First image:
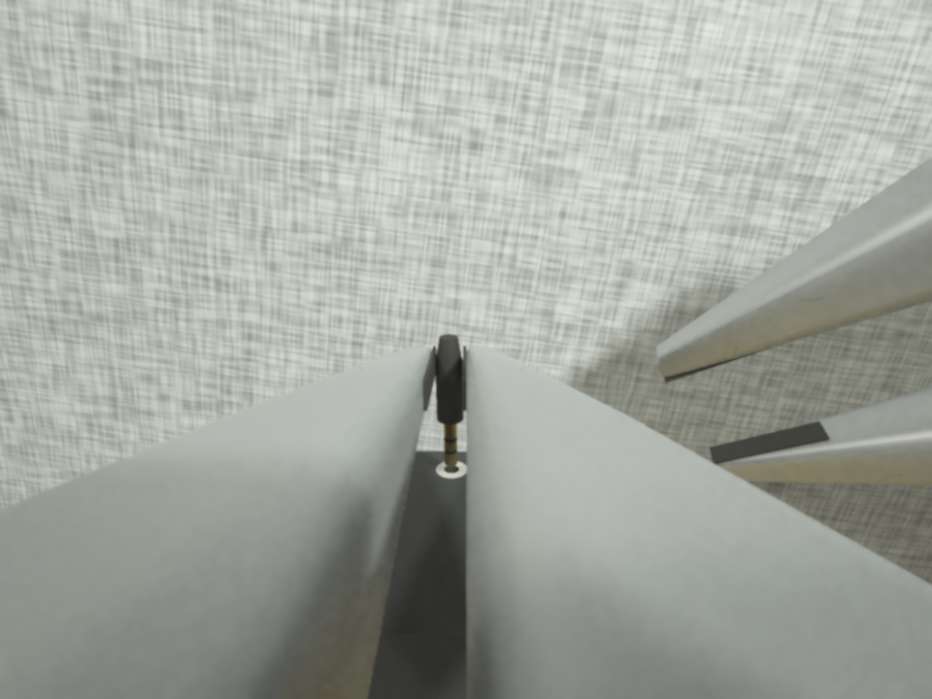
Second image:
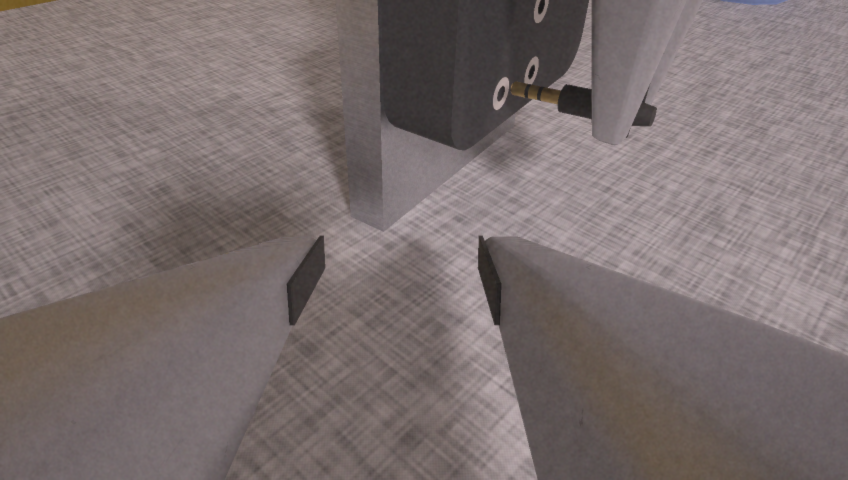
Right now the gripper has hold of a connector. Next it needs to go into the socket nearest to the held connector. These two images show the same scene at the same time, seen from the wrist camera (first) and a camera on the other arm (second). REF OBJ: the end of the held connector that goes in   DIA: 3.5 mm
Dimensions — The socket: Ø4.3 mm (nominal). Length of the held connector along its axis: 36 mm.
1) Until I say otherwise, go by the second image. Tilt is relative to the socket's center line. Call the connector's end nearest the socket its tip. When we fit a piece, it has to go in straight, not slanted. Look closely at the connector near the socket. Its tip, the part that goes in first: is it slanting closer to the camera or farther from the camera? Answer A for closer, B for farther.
B
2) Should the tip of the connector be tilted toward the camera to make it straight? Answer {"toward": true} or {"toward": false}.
{"toward": true}
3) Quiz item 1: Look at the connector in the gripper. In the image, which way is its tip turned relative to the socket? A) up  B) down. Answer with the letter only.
B
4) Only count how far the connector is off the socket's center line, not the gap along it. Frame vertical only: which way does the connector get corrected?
Toward the bottom
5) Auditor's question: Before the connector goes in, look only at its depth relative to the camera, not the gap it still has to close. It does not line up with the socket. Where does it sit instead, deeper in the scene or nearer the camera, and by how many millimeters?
Nearer the camera, 1.1 mm
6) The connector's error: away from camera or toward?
Toward the camera.
